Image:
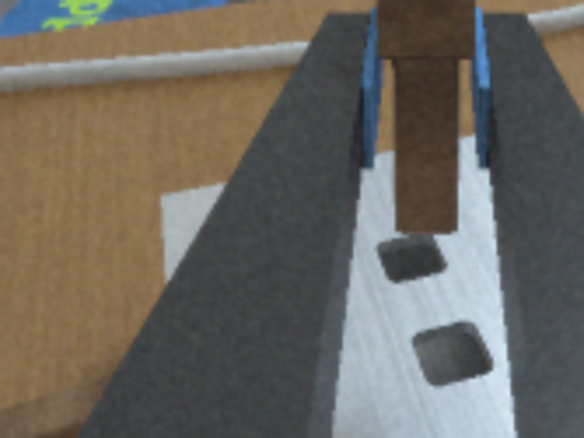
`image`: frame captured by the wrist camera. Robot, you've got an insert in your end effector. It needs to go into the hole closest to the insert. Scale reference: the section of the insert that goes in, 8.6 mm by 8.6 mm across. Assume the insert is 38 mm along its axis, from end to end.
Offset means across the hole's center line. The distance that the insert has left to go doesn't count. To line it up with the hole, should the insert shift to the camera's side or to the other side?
the camera's side
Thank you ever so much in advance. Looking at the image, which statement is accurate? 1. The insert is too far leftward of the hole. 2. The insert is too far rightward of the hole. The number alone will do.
1
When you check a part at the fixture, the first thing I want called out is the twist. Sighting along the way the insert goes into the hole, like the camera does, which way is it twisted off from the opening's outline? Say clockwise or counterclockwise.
clockwise
